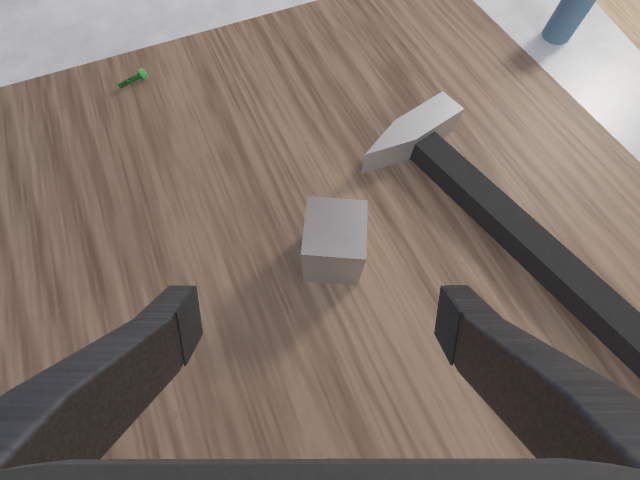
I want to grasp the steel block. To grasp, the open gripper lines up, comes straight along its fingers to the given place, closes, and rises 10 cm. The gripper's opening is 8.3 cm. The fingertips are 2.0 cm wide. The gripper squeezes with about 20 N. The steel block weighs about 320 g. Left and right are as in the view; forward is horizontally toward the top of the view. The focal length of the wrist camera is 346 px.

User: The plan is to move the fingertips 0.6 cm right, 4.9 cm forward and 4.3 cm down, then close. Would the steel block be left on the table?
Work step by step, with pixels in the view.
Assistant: Open fingertips: [251, 235] and [410, 235]
Their height above the table: 2.9 cm
Way in: clear.
The fingers overlap it by 2.1 cm from their tips.
Width at the pads: 3.1 cm
Once gripped, the pads press on it head-on.
Weight: about 320 g
Center of mass: [333, 243]
The pads can hold that.
Answer: No.

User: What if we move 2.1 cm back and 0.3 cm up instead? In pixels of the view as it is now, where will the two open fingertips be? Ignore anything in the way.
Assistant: [186, 373] and [449, 373]
